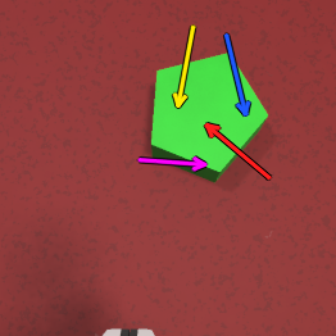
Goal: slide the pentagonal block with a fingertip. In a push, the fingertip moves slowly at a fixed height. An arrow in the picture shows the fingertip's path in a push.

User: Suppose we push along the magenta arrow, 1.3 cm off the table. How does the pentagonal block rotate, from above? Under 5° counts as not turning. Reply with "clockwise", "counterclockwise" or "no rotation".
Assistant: counterclockwise
